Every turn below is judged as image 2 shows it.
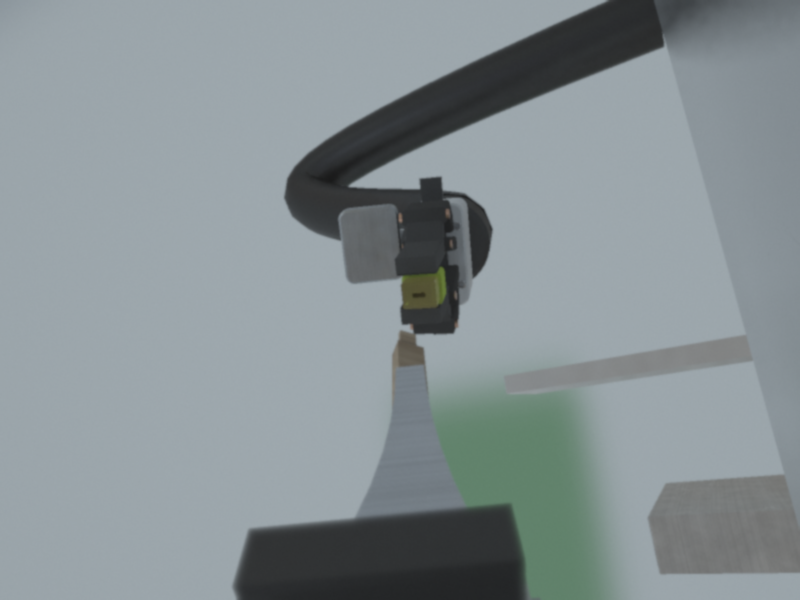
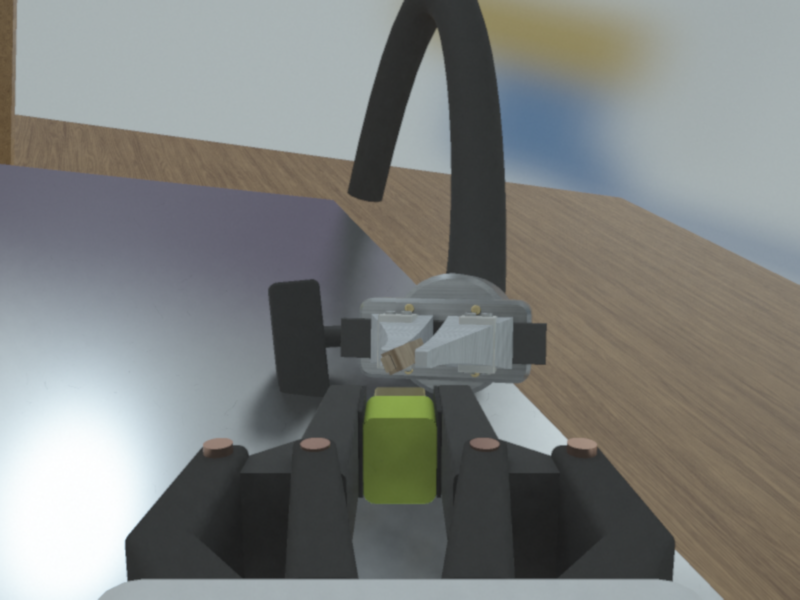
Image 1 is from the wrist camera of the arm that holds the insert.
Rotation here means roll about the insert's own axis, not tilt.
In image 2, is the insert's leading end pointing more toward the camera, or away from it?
Toward
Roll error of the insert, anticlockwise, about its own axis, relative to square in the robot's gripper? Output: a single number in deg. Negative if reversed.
25.6
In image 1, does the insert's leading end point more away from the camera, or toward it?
Away
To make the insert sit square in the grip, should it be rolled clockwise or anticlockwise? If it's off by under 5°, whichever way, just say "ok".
Clockwise
